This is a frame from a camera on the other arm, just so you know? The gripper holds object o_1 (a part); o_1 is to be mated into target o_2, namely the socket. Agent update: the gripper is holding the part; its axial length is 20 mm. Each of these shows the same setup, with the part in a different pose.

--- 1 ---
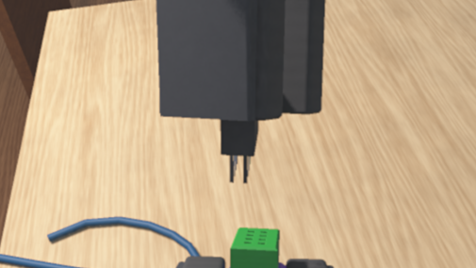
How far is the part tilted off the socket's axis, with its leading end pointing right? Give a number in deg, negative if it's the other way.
+1
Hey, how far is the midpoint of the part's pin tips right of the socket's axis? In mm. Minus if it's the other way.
-3.4
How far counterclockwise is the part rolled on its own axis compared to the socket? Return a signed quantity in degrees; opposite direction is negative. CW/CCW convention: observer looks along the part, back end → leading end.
+1
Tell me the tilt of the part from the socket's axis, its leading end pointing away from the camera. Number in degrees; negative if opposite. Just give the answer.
+19
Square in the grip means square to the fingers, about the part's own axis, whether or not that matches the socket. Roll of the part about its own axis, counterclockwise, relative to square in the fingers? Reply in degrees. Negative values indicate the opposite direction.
+21
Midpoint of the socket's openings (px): (256, 236)

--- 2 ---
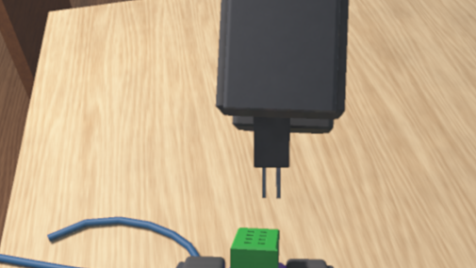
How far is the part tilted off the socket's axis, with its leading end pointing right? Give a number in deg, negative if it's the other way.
+1
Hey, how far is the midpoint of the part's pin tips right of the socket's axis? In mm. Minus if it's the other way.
+2.5
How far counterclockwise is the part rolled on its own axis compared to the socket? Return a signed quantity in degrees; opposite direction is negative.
+4
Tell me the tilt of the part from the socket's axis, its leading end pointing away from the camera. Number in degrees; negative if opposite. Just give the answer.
+13
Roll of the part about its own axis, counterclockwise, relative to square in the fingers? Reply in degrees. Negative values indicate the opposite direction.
+3
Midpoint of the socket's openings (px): (256, 236)

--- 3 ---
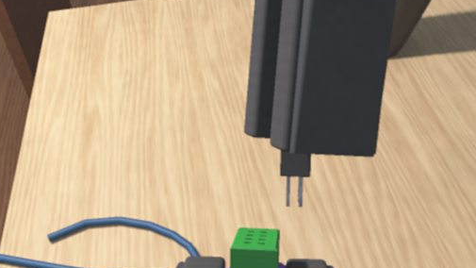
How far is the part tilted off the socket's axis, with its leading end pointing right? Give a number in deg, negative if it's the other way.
0
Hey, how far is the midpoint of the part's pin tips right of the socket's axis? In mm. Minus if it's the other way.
+7.2
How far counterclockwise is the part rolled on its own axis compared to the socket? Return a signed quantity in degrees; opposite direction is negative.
+1
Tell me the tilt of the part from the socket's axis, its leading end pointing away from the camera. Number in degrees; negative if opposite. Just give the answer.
-3
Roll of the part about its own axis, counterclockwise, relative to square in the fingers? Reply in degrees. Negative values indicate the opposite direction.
-19
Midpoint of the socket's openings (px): (256, 236)

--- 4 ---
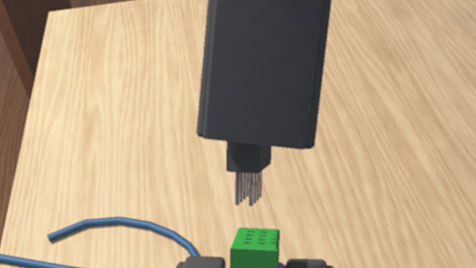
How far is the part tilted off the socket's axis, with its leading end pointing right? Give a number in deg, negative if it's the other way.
0
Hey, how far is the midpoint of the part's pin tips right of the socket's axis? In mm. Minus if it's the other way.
-1.6
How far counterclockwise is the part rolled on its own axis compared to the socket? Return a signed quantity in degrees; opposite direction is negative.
-8
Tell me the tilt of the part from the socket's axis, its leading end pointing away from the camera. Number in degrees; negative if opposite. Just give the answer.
0
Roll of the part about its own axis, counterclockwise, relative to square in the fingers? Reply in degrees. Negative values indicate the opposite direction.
-8
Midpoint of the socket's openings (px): (256, 236)

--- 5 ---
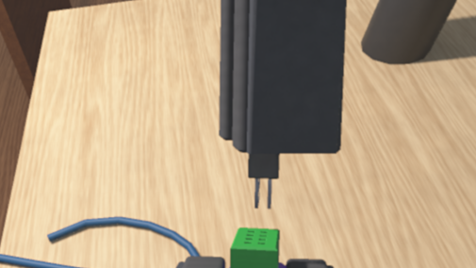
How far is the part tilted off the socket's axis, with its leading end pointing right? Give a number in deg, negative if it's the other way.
0
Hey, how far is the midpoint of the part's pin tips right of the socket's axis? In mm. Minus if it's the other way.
+1.1
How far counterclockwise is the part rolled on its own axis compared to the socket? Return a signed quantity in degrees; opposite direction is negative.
+2
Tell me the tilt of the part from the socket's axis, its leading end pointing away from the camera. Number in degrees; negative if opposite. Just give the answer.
0
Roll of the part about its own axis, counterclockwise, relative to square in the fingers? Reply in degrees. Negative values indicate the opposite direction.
-13
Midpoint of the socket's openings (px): (256, 236)

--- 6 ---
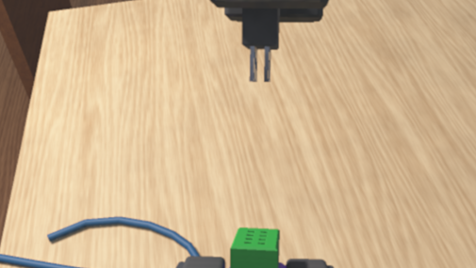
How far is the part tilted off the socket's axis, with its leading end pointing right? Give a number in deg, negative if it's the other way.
0
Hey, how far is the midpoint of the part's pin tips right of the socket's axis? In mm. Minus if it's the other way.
0.0
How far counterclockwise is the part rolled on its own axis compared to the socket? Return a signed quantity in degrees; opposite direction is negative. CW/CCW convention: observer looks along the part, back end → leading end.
0
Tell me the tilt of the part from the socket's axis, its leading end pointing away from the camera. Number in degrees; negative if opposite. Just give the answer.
0
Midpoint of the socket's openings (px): (256, 236)

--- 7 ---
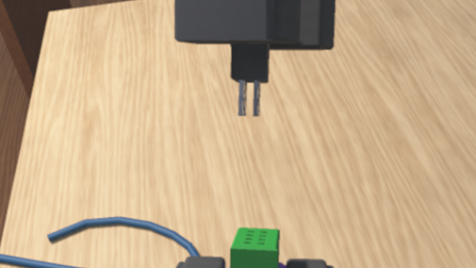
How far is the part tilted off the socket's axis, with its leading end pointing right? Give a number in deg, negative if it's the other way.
0
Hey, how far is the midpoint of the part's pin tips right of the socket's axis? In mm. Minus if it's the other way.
-1.8
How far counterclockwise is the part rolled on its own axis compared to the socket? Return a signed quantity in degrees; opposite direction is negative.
+1
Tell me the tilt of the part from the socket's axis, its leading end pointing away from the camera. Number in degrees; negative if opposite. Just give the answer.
-3
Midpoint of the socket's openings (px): (256, 236)
